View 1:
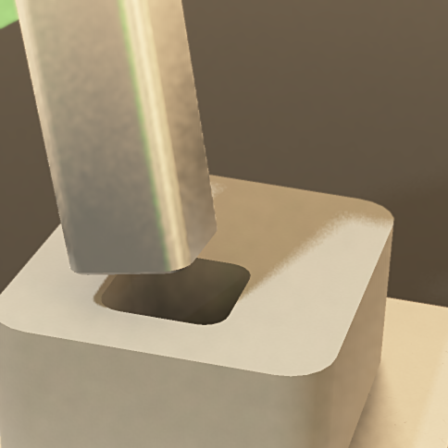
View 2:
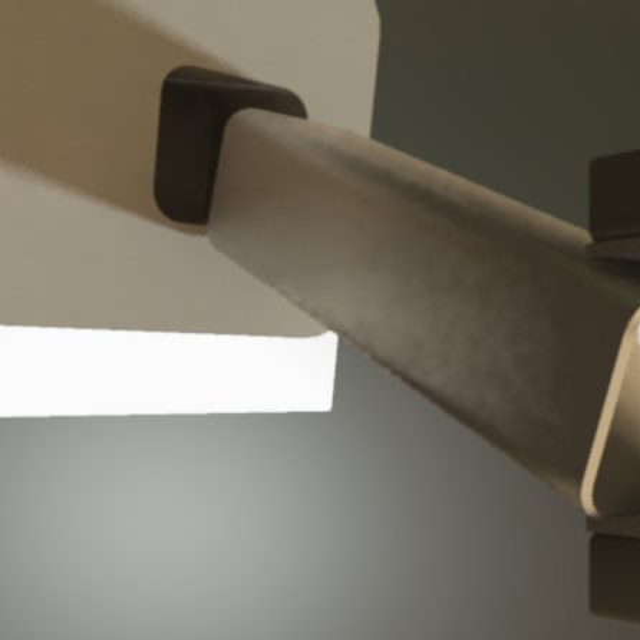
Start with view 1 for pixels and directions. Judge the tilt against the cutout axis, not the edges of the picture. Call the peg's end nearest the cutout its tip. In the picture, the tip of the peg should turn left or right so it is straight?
left
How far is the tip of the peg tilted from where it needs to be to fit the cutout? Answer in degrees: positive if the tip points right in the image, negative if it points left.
+10°
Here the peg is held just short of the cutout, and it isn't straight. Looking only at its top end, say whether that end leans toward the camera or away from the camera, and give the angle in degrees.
Away from the camera, 8°
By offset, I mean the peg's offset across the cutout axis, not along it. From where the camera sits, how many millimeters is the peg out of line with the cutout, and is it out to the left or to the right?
8 mm, to the left
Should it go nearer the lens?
No
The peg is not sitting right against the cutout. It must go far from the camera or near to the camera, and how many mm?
Far from the camera, by 4 mm.
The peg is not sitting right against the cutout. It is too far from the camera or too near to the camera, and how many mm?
Too near to the camera, by 4 mm.
